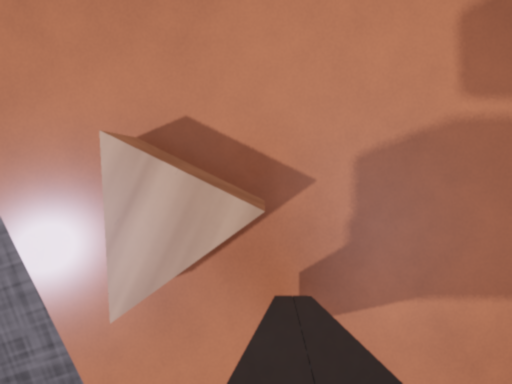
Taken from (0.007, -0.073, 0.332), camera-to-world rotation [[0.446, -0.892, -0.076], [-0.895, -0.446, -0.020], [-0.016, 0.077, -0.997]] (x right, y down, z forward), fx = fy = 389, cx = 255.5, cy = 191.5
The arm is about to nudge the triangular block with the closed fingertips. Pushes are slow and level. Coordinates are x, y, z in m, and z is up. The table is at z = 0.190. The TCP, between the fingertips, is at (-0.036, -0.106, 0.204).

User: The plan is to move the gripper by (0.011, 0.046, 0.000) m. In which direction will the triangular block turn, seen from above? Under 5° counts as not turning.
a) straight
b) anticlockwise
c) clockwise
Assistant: a

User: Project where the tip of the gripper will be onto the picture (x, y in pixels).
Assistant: (183, 228)

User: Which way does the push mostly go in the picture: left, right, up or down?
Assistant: left

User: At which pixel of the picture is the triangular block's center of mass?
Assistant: (170, 215)
